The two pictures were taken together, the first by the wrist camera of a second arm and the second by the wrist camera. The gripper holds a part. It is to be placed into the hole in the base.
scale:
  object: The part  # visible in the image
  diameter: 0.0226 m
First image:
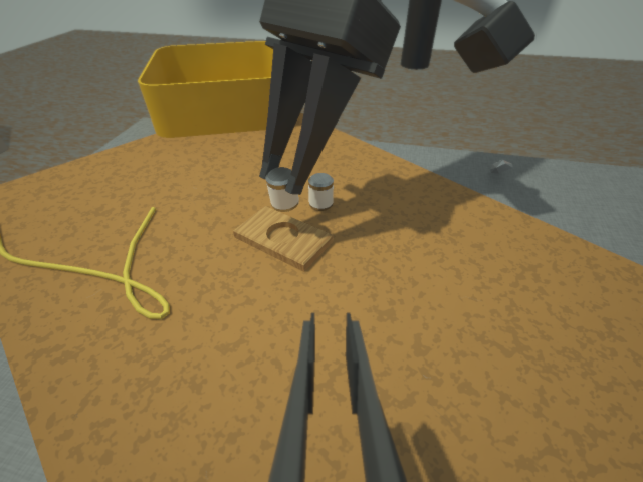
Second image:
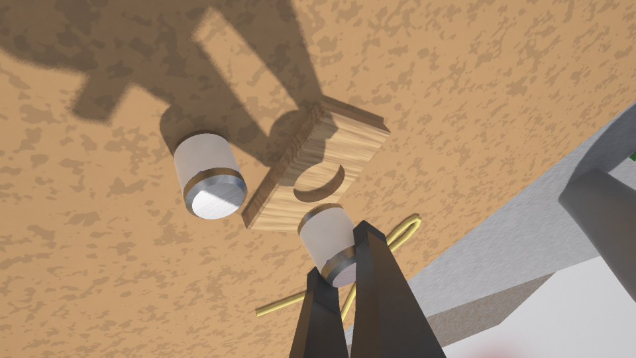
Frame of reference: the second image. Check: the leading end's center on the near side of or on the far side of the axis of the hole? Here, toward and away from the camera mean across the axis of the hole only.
near side
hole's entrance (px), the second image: (319, 182)
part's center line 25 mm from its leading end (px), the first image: (281, 179)
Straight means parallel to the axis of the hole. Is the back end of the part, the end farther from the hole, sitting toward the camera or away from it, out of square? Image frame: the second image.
Away from it
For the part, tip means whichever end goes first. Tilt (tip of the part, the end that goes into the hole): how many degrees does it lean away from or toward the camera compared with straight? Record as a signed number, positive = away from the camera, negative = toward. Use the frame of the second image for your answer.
-5°
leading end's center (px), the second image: (318, 217)
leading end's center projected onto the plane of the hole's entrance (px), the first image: (287, 224)
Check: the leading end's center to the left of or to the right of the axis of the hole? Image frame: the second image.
left
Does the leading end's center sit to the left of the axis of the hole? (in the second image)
yes
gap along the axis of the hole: 21 mm
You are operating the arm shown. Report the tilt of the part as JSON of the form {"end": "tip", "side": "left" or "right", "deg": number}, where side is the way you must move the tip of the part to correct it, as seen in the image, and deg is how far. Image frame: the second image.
{"end": "tip", "side": "right", "deg": 3}
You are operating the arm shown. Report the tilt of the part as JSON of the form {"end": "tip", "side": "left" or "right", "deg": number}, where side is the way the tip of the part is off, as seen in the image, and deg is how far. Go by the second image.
{"end": "tip", "side": "left", "deg": 3}
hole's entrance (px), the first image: (282, 232)
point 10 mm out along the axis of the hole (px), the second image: (328, 197)
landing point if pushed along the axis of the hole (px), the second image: (300, 183)
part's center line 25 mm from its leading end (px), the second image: (346, 263)
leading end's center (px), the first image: (285, 204)
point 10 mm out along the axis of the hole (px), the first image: (281, 223)
